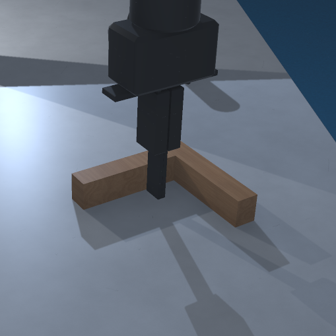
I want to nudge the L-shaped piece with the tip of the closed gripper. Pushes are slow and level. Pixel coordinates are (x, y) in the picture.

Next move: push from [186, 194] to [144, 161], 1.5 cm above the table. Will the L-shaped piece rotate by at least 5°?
No.
